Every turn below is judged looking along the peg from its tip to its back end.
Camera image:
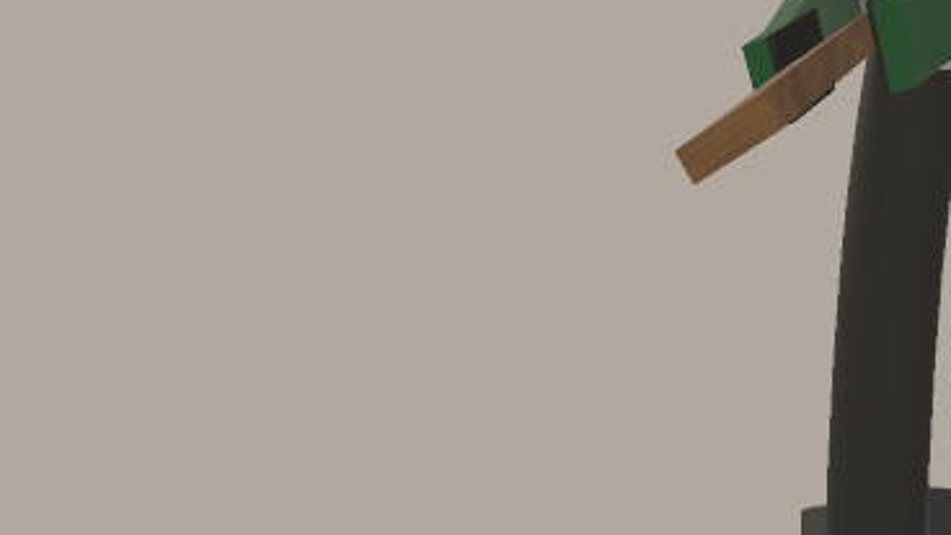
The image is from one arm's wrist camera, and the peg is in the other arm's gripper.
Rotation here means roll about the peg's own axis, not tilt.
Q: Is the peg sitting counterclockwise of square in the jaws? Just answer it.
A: Yes
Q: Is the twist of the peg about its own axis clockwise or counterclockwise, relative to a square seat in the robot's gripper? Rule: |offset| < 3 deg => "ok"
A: Counterclockwise
